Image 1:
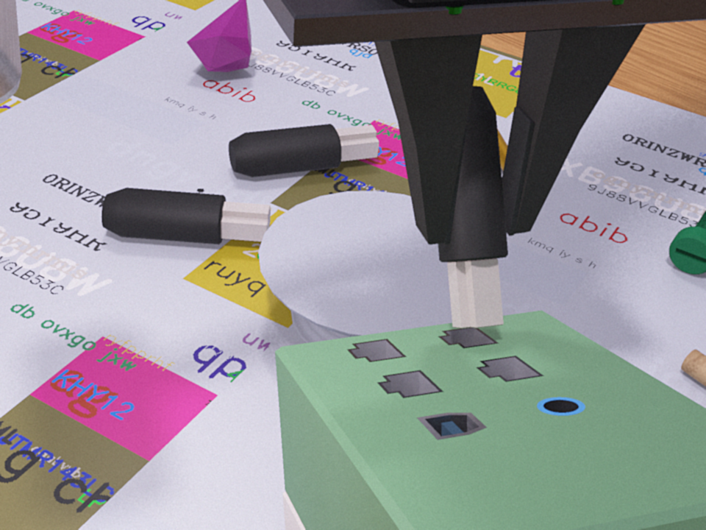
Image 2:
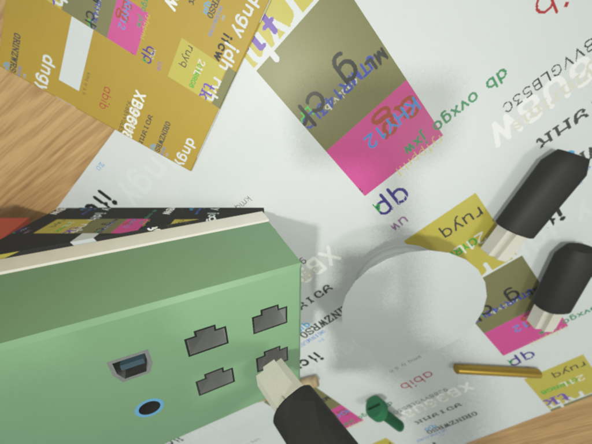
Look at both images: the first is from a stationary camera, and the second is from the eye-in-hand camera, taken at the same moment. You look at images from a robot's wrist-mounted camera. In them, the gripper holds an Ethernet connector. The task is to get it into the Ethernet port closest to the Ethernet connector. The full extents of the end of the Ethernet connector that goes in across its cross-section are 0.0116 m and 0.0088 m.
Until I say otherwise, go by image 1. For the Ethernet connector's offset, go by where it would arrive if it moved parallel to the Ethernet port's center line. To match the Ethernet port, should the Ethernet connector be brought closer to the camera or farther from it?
Farther
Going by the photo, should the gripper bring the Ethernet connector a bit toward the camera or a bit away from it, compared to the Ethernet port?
A bit away from the camera, 2.0 mm.
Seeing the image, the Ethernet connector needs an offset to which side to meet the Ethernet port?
The left
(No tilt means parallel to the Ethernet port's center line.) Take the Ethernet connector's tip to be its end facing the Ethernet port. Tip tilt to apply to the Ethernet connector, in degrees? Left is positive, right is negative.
+4°
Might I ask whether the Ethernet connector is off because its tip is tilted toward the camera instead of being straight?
Yes
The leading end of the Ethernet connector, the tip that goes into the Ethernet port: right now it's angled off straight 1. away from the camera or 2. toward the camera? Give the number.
2
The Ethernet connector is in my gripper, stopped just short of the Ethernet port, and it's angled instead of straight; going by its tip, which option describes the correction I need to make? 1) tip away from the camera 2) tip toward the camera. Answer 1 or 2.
1
